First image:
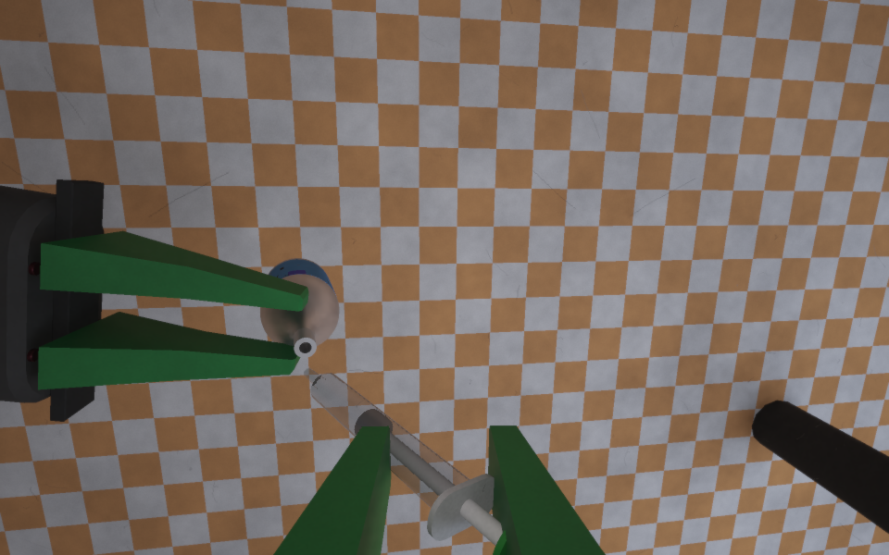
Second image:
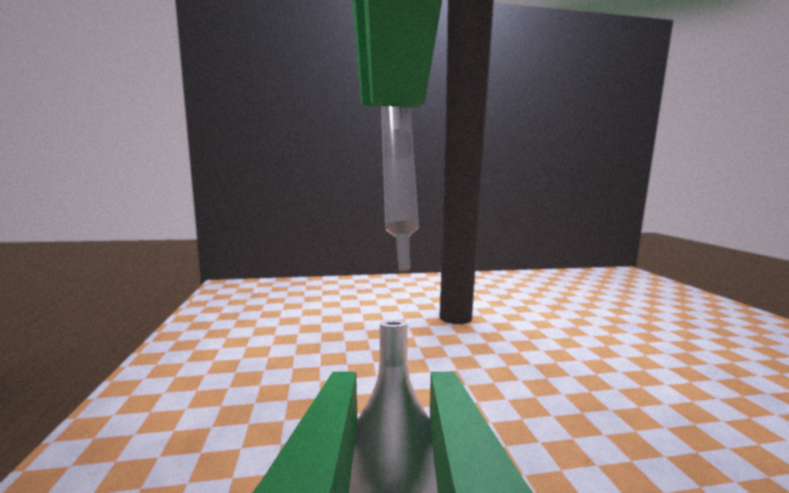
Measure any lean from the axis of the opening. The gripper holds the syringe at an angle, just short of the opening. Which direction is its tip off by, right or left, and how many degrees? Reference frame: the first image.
Left, 21 degrees
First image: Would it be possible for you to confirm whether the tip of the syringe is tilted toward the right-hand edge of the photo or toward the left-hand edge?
It is tilted toward the left-hand edge.
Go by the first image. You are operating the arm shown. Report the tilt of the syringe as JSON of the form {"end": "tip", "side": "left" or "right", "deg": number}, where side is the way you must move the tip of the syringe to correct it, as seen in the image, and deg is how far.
{"end": "tip", "side": "right", "deg": 21}
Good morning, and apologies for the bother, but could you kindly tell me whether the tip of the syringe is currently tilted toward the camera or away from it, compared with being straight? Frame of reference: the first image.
Toward
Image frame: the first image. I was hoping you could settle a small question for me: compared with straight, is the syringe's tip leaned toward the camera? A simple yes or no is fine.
Yes
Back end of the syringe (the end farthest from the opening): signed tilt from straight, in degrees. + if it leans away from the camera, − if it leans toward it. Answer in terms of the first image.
3°
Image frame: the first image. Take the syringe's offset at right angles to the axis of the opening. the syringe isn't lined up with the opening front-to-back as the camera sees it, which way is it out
back, away from the camera
